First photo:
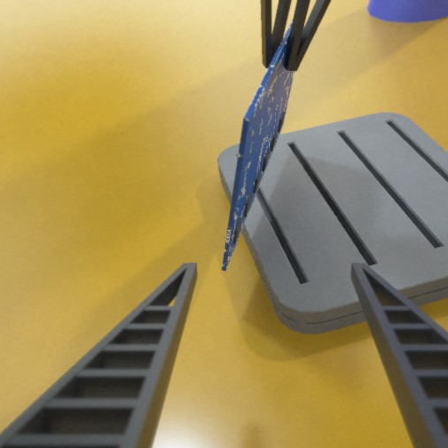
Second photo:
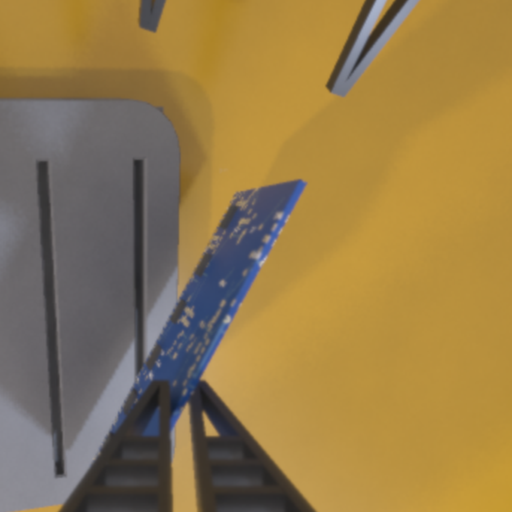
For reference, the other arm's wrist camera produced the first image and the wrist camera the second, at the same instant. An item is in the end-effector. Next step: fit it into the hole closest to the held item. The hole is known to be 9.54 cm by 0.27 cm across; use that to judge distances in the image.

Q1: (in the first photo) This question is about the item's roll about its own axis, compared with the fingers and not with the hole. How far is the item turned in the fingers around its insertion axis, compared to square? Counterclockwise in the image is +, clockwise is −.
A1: -28°
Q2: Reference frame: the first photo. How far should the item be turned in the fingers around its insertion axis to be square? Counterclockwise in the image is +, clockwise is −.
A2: 28°
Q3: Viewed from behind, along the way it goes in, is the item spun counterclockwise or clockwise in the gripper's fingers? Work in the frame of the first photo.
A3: clockwise
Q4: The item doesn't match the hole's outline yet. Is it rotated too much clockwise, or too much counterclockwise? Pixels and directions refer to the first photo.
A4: It's rotated too much clockwise.
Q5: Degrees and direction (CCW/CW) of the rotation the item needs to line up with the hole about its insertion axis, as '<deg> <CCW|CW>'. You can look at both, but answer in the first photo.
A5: 30 CCW
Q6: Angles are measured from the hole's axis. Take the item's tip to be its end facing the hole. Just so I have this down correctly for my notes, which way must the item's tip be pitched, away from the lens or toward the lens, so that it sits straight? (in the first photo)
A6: Toward
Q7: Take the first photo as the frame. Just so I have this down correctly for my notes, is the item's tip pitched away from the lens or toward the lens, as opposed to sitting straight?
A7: Away
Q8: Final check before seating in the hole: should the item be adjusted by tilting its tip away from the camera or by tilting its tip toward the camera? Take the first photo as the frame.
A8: It should be adjusted by tilting its tip 8° toward the camera.
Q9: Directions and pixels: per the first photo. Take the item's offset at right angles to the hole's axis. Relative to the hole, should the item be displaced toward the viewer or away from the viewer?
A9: Toward the viewer
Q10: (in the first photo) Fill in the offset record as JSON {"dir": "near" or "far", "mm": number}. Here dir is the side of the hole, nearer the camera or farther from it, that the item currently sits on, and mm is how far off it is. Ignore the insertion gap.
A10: {"dir": "far", "mm": 1.5}
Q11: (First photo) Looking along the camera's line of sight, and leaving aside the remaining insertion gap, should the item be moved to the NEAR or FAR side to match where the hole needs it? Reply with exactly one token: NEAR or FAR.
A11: NEAR
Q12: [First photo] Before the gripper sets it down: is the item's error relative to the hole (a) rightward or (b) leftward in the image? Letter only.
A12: b
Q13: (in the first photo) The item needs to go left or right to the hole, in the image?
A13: Right
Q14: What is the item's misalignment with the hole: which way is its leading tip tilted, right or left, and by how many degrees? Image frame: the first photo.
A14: Left, 13 degrees
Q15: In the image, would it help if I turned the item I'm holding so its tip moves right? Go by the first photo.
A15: Yes
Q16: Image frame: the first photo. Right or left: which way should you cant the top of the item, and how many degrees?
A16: Left, 13 degrees
